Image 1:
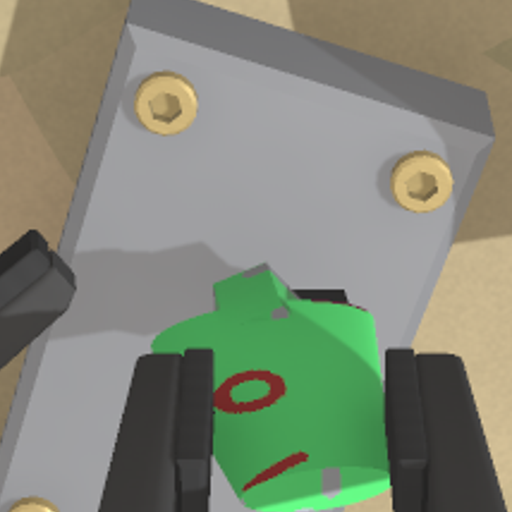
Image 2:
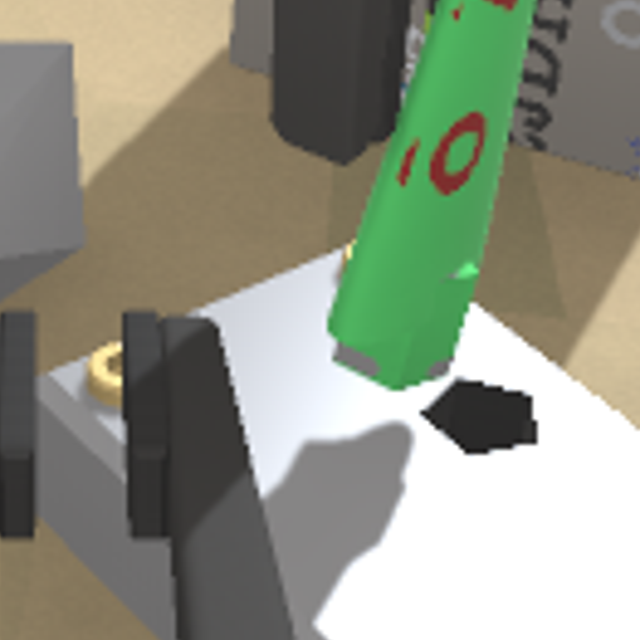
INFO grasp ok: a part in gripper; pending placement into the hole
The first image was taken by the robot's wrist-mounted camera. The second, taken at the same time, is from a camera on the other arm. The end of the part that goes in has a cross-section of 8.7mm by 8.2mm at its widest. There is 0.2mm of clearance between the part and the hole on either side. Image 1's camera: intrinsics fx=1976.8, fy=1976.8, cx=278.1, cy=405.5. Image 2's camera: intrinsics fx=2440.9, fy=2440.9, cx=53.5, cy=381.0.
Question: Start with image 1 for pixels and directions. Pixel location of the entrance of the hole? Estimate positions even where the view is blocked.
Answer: (314, 324)
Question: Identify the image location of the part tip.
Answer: (252, 302)
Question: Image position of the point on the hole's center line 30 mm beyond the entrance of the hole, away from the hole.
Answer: (315, 490)
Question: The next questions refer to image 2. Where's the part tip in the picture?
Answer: (387, 360)
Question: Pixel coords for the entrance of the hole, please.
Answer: (483, 416)
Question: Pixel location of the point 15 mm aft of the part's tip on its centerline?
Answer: (437, 178)
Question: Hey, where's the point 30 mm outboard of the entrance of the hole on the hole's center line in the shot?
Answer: (544, 76)
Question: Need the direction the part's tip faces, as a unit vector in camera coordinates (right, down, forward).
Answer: [-0.16, 0.83, 0.53]
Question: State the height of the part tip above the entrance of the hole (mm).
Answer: 6.3
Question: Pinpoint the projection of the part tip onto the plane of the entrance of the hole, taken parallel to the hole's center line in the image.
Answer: (377, 425)
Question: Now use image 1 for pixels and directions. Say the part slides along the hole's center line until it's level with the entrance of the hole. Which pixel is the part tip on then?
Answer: (254, 273)
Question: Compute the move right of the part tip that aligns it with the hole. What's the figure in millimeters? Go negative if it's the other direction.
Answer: 6.0
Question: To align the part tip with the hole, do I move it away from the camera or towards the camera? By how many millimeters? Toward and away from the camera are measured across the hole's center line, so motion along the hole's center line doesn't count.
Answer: 5.5 mm away
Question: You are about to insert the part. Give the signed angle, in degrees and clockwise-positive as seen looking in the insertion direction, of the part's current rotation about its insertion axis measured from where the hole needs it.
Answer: -20°
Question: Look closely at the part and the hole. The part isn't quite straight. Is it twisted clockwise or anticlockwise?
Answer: anticlockwise
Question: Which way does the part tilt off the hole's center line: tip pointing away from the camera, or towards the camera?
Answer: Towards
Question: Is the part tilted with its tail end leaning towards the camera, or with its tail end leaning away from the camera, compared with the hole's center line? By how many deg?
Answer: 2° away
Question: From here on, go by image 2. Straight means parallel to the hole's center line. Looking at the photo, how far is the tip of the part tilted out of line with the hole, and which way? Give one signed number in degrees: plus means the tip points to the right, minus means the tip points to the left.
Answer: -6°
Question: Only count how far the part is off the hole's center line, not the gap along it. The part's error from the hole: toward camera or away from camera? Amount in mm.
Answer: Toward camera, 3.0 mm.
